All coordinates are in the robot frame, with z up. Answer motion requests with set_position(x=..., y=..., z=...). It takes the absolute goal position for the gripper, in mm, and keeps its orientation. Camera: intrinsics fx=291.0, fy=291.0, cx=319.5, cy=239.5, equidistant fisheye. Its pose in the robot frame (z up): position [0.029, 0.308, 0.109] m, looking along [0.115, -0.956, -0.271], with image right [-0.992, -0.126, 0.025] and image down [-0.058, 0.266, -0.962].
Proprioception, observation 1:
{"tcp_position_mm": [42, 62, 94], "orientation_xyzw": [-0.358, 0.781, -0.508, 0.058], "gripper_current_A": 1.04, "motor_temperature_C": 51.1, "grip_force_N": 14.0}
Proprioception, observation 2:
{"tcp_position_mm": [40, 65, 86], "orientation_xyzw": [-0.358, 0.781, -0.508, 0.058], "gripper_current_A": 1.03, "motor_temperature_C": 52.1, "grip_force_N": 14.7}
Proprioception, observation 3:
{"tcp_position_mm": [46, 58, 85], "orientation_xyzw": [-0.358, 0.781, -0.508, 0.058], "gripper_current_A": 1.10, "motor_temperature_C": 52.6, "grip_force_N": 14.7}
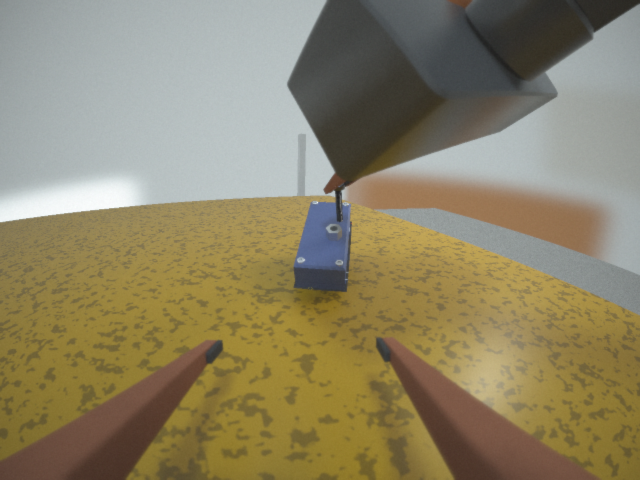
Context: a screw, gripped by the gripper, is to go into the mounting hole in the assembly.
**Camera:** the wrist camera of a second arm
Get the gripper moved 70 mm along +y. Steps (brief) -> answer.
Now at [46, 58, 85]
Move by [0, 70, 0]
x: 46 + 0 = 46
y: 58 + 70 = 128
z: 85 + 0 = 85
Final answer: set_position(x=46, y=128, z=85)
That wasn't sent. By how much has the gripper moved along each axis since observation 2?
[6, -7, -1]
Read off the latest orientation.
[-0.358, 0.781, -0.508, 0.058]
